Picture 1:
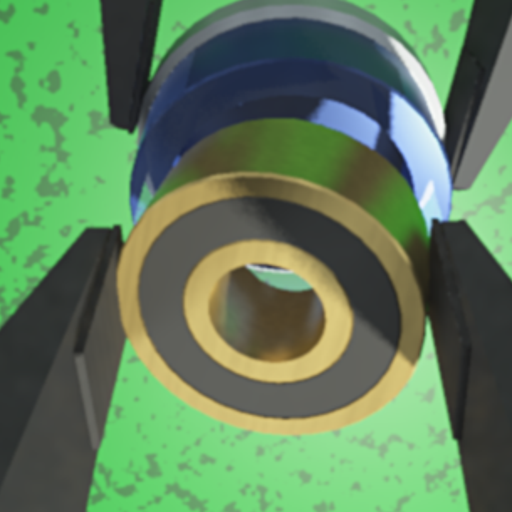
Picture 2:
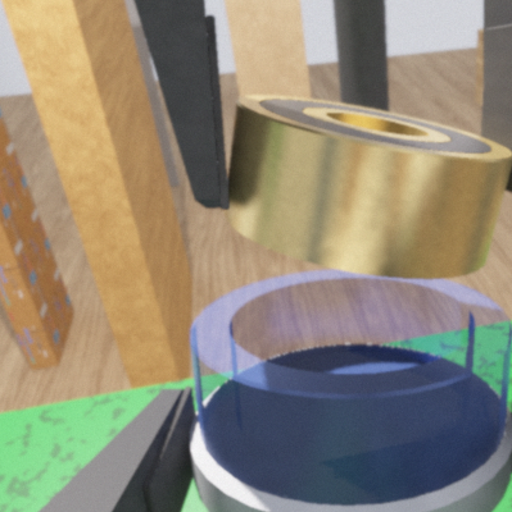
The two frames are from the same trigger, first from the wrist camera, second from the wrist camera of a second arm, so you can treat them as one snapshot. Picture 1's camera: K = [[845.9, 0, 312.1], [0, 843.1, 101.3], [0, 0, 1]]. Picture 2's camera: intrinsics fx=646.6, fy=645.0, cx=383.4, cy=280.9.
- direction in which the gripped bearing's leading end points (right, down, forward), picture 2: [-0.19, 0.92, 0.34]
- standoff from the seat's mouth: 14.4 mm
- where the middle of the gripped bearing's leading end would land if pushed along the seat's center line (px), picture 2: [358, 326]
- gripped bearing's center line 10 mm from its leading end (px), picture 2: [371, 155]
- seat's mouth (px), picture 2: [353, 317]
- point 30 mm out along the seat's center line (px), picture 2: [350, 107]
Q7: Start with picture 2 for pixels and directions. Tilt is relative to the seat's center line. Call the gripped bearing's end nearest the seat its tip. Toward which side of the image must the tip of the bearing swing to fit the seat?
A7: Right
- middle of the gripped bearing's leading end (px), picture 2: [358, 228]
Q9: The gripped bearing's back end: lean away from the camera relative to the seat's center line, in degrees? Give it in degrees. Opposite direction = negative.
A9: -1
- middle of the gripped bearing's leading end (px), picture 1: [289, 245]
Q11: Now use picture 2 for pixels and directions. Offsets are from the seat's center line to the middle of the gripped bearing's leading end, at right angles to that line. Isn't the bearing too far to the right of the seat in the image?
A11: Yes
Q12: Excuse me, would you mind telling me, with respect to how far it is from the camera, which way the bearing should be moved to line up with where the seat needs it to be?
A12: Farther from the camera
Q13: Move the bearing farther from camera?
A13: Yes
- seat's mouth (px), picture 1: [291, 206]
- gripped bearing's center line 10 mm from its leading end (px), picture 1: [273, 292]
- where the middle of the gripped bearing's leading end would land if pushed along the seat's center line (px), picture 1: [290, 185]
